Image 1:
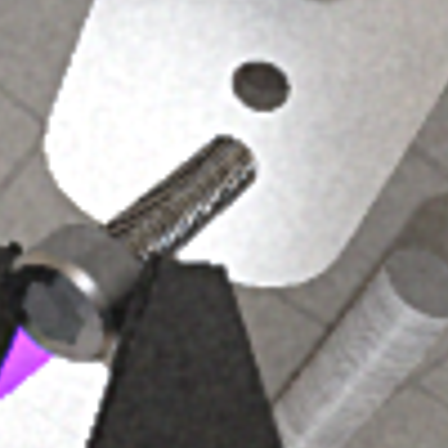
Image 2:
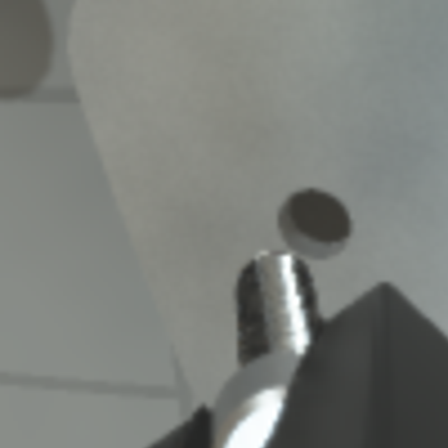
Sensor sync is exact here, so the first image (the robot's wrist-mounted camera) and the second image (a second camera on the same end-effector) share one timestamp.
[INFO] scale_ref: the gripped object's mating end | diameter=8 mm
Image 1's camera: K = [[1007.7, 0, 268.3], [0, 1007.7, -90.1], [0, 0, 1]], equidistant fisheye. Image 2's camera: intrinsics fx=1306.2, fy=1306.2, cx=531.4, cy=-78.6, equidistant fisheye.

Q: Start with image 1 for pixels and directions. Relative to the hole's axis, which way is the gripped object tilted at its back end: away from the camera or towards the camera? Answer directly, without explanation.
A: towards
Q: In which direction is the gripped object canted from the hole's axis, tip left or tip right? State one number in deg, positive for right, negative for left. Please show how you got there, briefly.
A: Tip at [230, 162]
30 mm back along its center line: [91, 281]
If it were straight, that would be at [161, 336]
The difference has a component of 85.0 px left
At about 10.31 px/mm, that's 85.0 / 10.31 = 8.2 mm
Its back end leans asin(8.2 / 30) = 16° that way, so its tip points right
Answer: 16
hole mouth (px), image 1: [260, 86]
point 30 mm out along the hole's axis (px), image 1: [206, 225]
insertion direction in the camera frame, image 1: [0.19, -0.37, 0.91]
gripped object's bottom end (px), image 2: [275, 286]
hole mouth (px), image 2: [314, 224]
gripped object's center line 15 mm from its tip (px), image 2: [282, 348]
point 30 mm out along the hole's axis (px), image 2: [242, 338]
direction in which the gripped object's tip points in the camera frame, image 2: [-0.23, -0.09, 0.97]
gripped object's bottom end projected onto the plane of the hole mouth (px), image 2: [314, 224]
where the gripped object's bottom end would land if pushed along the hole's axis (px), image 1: [259, 86]
